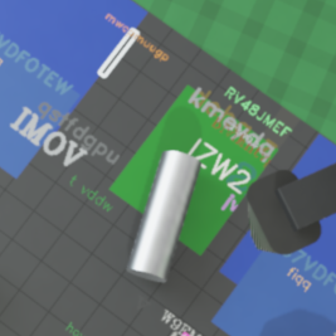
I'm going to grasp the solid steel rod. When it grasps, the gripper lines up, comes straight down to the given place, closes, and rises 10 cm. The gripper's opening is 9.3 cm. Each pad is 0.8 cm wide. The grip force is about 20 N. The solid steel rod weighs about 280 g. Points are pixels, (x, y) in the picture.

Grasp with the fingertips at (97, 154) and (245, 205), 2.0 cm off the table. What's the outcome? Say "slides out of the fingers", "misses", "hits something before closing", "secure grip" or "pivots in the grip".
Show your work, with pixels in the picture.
Way in: clear.
The fingers overlap it by 0.5 cm from their tips.
They meet a corner or a slope.
That's too steep for friction to hold.
Answer: slides out of the fingers
